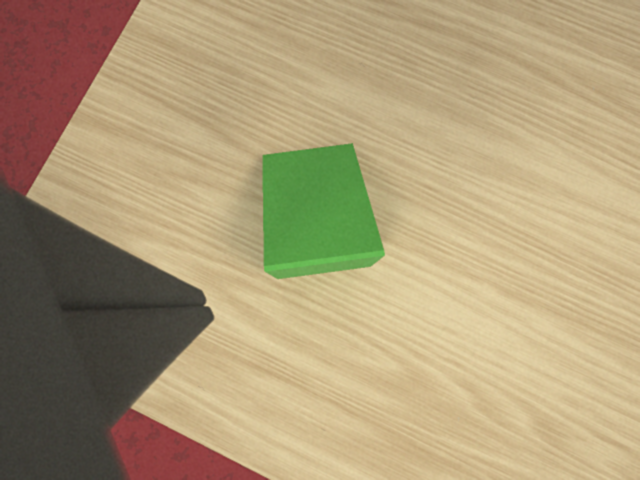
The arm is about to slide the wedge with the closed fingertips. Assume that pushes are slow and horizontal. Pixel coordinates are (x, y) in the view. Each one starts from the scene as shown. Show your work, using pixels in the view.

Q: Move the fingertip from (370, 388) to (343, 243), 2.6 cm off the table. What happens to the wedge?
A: Center of mass: (317, 222)
Looking along the push, its line passes 0.9 cm right of the center of mass.
Pushing on the right turns it counterclockwise.
Answer: It slides, and turns counterclockwise by about 20° (seen from above).

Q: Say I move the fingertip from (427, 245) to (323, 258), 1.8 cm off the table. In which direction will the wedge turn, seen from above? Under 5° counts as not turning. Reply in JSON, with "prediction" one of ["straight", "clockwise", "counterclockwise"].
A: Center of mass: (317, 222)
Looking along the push, its line passes 1.7 cm left of the center of mass.
Pushing on the left turns it clockwise.
Answer: {"prediction": "clockwise"}

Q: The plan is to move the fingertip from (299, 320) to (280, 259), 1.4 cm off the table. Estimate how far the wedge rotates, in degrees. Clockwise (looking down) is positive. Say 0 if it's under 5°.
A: Center of mass: (317, 222)
Looking along the push, its line passes 2.1 cm left of the center of mass.
Pushing on the left turns it clockwise.
Answer: 26

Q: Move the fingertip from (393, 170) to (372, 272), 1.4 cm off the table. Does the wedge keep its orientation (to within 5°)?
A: Center of mass: (317, 222)
Looking along the push, its line passes 2.8 cm left of the center of mass.
Pushing on the left turns it clockwise.
Answer: No.

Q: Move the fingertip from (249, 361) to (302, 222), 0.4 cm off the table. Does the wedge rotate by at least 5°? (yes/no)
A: Center of mass: (317, 222)
Looking along the push, its line passes 0.8 cm left of the center of mass.
Pushing on the left turns it clockwise.
Answer: yes

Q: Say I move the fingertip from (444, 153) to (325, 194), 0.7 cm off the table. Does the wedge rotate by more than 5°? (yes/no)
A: Center of mass: (317, 222)
Looking along the push, its line passes 1.4 cm right of the center of mass.
Pushing on the right turns it counterclockwise.
Answer: yes
